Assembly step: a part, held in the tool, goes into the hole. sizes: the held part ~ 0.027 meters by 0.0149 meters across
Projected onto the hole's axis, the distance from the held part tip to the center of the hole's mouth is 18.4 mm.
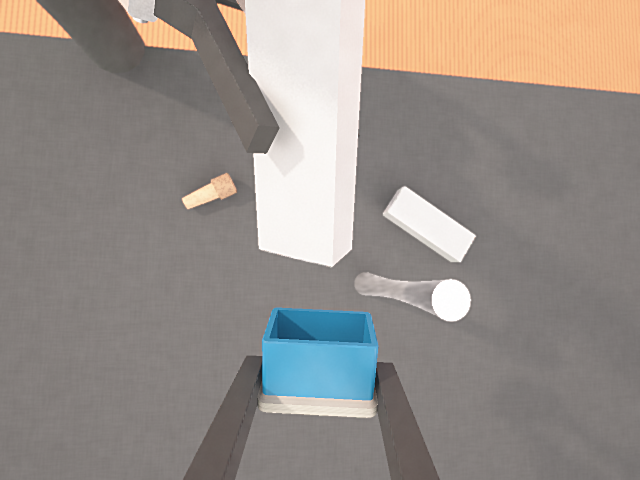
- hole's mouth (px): [320, 325]
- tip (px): [305, 251]
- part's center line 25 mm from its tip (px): [305, 176]
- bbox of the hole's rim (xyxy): [269, 309, 371, 343]
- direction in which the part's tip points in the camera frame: [-0.01, 0.93, 0.37]
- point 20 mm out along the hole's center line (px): [323, 263]
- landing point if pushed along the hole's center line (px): [304, 301]
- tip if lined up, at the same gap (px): [323, 268]
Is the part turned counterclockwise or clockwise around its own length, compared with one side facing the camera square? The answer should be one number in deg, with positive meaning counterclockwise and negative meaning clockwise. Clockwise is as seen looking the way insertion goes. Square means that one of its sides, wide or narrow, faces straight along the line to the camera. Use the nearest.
-30.0
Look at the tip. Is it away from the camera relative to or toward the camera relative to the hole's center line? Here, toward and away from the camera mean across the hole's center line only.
away
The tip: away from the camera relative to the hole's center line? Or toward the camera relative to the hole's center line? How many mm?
15 mm away
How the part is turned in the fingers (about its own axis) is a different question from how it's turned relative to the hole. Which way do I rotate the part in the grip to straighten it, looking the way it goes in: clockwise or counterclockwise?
clockwise
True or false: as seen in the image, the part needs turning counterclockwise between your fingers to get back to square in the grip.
False
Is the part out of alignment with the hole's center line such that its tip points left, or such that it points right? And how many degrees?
1.5° right
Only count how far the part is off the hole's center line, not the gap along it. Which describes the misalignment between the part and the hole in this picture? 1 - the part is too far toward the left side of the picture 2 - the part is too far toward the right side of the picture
1
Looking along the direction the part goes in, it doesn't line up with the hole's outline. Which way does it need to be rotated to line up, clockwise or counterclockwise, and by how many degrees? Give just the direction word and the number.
counterclockwise 26.0
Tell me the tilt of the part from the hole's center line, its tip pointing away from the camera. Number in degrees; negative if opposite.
5.4
